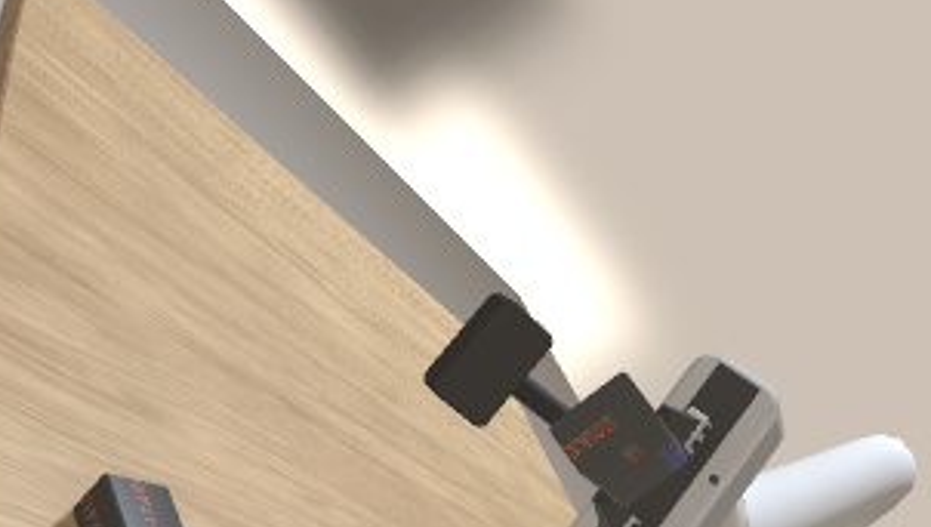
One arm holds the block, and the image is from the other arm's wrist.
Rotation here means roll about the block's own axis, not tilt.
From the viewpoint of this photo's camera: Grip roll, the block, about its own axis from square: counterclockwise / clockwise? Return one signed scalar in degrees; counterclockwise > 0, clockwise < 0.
-17
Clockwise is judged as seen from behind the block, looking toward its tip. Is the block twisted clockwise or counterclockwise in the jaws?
counterclockwise
